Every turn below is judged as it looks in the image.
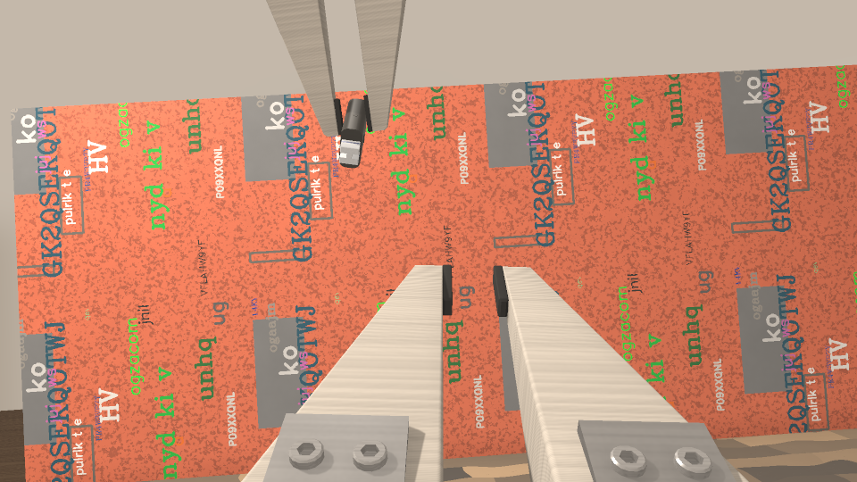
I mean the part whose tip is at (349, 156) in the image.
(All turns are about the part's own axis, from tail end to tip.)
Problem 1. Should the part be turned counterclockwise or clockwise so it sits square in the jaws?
counterclockwise

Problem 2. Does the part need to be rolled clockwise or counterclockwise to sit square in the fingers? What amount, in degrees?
16° counterclockwise
